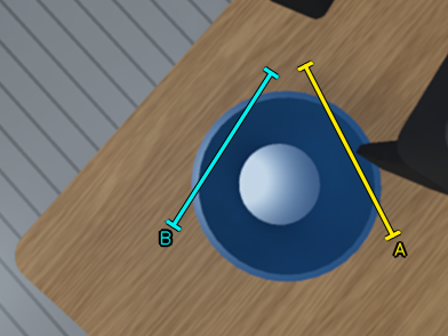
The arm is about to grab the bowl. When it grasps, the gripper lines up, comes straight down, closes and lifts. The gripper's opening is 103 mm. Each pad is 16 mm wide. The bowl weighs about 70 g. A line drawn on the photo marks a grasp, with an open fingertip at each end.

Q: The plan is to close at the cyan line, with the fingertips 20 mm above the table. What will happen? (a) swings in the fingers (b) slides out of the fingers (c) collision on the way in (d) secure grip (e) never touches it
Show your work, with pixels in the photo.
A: Open fingertips: [173, 225] and [271, 73]
Way in: clear.
The fingers overlap it by 23 mm from their tips.
They meet a corner or a slope.
That's too steep for friction to hold.
Answer: b
